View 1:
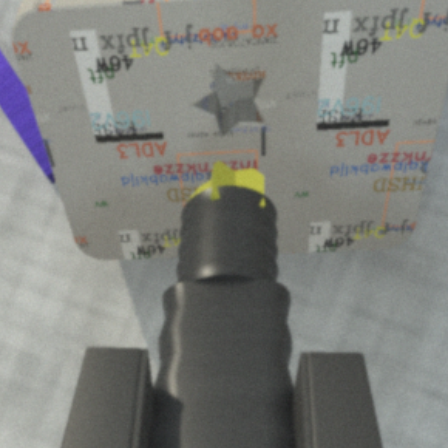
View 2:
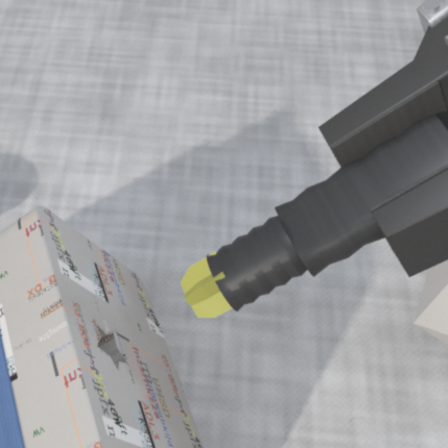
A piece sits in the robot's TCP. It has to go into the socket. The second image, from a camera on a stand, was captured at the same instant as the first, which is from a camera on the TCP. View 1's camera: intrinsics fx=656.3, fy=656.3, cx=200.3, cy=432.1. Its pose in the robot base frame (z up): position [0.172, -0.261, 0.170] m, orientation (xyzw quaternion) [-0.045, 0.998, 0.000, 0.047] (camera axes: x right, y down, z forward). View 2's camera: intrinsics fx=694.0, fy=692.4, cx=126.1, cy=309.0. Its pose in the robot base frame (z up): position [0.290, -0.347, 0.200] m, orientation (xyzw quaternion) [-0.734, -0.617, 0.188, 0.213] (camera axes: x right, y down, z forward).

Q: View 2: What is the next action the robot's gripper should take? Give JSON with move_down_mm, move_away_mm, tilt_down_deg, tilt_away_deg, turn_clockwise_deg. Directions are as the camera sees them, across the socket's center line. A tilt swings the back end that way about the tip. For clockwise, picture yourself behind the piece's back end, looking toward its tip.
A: {"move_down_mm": 0.0, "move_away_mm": -0.1, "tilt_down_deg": 0, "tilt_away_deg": 0, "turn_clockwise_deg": 0}
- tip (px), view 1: (230, 184)
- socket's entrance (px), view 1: (231, 104)
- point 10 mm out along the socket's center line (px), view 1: (231, 130)
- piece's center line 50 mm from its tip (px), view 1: (223, 378)
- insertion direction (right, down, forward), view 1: [0.04, -0.85, 0.53]
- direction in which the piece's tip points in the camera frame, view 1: [0.04, -0.85, 0.53]
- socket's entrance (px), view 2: (112, 346)
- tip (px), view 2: (191, 300)
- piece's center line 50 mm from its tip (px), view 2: (351, 208)
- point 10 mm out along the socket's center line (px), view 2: (139, 330)
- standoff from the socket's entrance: 28.3 mm
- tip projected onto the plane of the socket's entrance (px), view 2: (112, 346)
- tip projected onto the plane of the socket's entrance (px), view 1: (231, 104)
